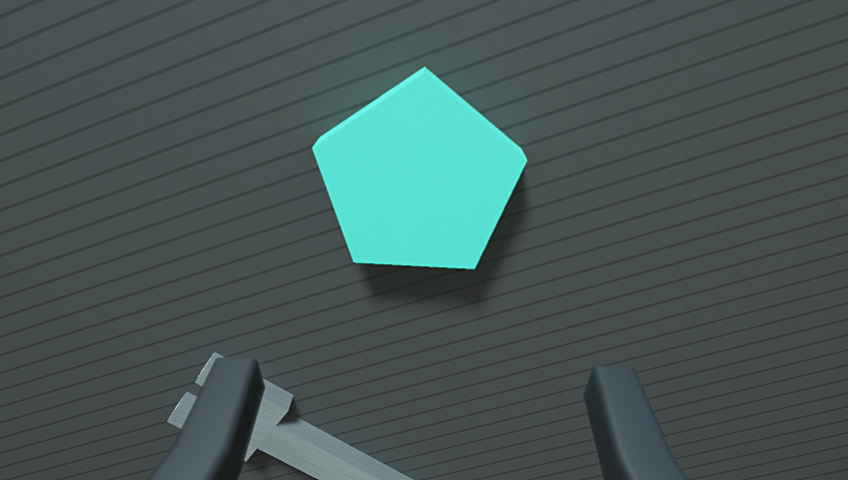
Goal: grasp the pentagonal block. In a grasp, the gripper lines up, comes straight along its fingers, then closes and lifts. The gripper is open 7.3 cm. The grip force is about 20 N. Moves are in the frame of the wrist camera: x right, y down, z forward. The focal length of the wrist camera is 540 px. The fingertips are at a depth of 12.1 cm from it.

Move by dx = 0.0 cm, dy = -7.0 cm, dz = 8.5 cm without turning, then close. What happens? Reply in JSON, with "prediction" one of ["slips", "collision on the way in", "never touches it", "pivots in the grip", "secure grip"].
{"prediction": "collision on the way in"}
